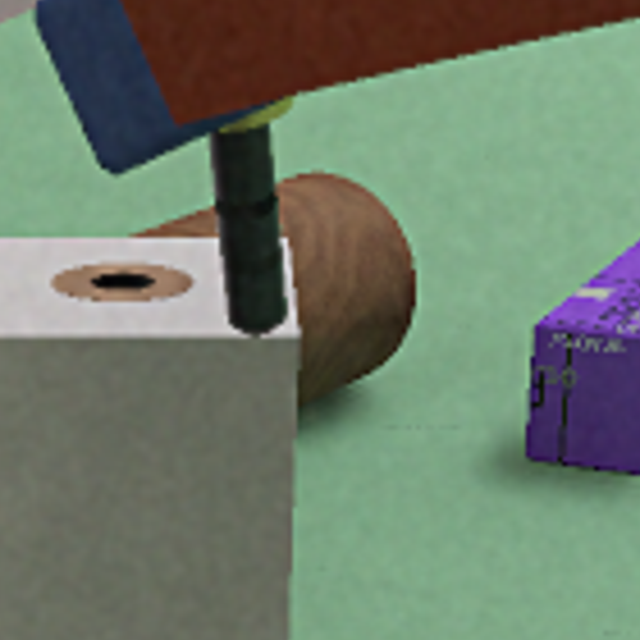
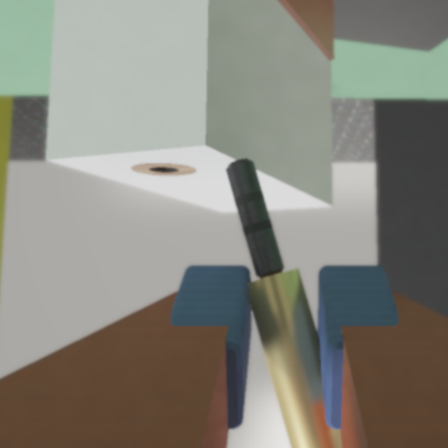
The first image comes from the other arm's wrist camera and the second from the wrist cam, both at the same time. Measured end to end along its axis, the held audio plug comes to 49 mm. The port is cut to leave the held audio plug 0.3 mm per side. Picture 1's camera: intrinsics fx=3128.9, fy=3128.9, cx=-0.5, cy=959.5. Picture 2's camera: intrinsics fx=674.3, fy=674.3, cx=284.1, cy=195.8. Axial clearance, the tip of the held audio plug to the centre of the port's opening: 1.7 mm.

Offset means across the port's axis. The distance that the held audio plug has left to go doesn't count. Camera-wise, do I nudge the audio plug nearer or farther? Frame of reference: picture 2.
farther
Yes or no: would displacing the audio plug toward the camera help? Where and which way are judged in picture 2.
No
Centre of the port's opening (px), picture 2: [163, 169]
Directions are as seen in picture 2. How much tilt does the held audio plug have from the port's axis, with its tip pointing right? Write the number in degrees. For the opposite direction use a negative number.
-16
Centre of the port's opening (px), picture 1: [122, 282]
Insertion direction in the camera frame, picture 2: [0.00, -0.99, 0.16]
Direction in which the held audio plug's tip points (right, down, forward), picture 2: [-0.28, -0.95, 0.13]
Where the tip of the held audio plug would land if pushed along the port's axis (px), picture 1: [258, 352]
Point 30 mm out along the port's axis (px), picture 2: [157, 395]
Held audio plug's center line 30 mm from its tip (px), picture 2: [311, 413]
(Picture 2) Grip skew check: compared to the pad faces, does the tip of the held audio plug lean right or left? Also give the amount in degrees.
Left, 16°
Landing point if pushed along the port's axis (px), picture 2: [238, 148]
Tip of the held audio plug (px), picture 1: [258, 324]
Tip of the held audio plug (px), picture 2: [238, 161]
